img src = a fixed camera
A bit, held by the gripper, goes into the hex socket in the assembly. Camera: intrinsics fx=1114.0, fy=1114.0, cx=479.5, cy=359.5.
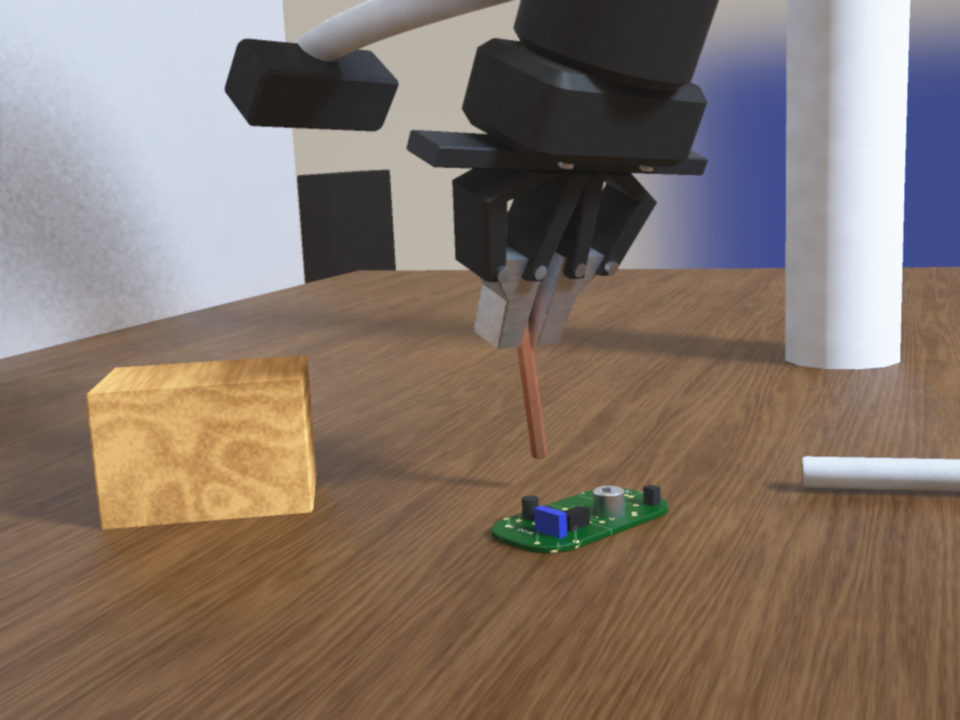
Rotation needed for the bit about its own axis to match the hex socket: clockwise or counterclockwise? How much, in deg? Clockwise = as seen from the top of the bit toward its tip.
Hard to tell from this view: somewhere between 16 deg clockwise and 14 deg counterclockwise. I'd look again from closer, or from another side.

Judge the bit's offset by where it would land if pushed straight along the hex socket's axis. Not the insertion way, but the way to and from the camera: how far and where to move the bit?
33 mm closer to the camera

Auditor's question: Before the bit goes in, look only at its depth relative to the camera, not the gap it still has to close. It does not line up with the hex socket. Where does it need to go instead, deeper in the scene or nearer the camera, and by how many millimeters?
Nearer the camera, 33 mm

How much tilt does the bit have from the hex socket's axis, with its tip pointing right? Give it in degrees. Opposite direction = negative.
+5

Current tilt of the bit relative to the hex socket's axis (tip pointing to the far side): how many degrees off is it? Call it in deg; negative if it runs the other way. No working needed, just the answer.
+5
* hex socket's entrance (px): (608, 489)
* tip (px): (539, 456)
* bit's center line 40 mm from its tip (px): (523, 339)
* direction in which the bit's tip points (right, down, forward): [0.14, 0.96, 0.26]
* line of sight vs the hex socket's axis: 73 deg
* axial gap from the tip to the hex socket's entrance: 0.2 cm
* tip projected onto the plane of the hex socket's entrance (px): (540, 461)
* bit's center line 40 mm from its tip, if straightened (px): (535, 336)
